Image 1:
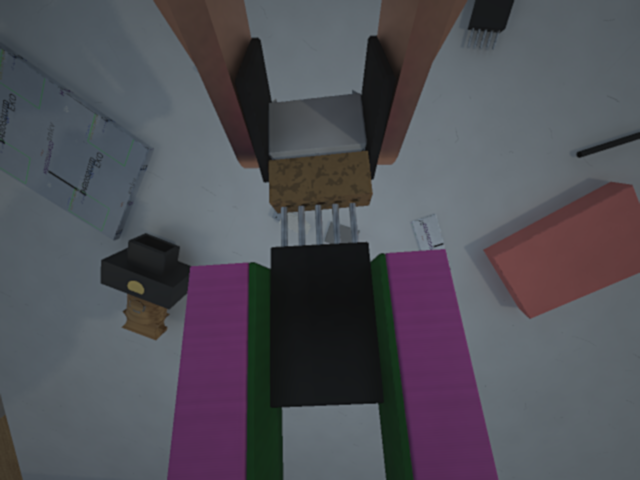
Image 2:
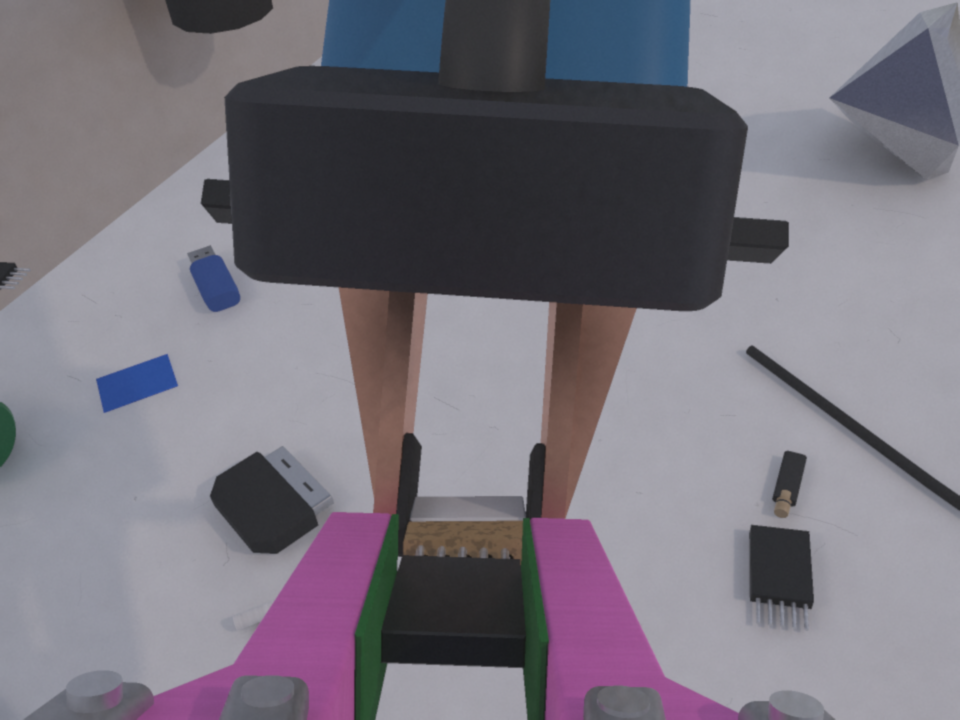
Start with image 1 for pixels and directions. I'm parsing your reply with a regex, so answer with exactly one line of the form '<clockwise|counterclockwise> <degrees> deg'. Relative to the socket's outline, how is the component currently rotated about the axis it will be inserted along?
clockwise 2 deg

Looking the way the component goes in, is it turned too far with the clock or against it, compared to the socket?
With it

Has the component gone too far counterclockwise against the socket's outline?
No

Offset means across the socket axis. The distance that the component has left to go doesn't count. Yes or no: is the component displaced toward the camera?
Yes

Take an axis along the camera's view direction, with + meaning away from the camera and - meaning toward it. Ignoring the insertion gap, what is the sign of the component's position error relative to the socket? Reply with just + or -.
-

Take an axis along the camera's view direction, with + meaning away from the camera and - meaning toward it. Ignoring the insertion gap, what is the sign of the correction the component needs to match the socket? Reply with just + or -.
+

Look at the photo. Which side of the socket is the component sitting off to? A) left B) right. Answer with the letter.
A

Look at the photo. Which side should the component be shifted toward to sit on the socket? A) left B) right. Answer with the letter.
B

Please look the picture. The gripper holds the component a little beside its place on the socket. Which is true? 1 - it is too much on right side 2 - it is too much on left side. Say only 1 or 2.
2
